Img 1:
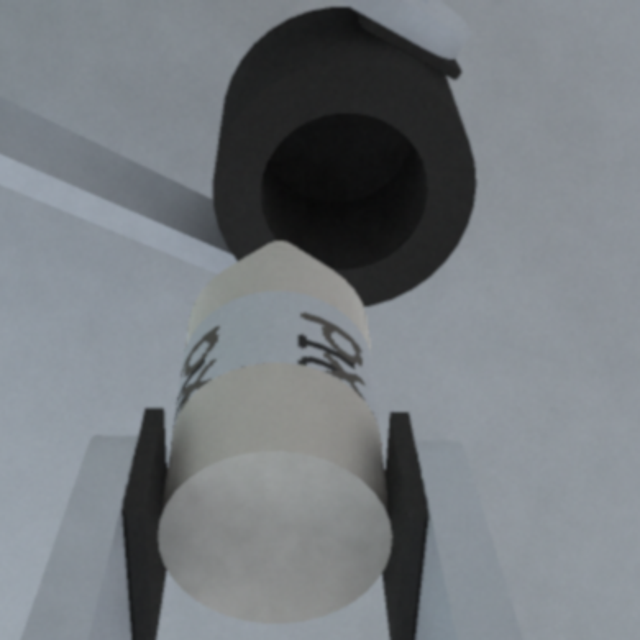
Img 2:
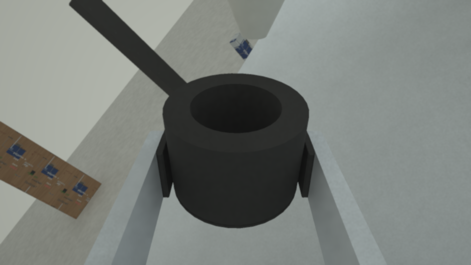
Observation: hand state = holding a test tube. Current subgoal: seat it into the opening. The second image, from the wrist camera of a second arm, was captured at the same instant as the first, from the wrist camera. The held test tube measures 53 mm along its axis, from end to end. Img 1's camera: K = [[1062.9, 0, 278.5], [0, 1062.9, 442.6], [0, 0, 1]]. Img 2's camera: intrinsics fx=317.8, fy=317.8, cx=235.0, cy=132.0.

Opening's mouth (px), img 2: [235, 105]
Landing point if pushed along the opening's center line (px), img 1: [280, 187]
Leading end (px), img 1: [279, 259]
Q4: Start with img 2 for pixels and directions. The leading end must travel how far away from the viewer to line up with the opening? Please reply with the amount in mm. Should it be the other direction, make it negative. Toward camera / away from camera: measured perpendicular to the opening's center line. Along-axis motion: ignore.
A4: 8.5
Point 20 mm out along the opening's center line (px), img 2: [236, 30]
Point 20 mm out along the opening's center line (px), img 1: [350, 259]
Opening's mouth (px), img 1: [343, 195]
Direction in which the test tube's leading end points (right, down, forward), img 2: [-0.01, 0.80, 0.60]
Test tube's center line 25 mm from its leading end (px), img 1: [277, 366]
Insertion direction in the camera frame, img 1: [0.01, -0.61, 0.79]
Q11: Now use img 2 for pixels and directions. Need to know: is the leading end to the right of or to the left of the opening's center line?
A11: Right
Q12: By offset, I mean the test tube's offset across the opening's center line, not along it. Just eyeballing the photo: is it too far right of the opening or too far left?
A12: It's too far right.
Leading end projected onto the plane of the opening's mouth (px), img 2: [250, 124]
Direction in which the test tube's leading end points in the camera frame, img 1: [0.01, -0.61, 0.79]
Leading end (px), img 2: [254, 34]
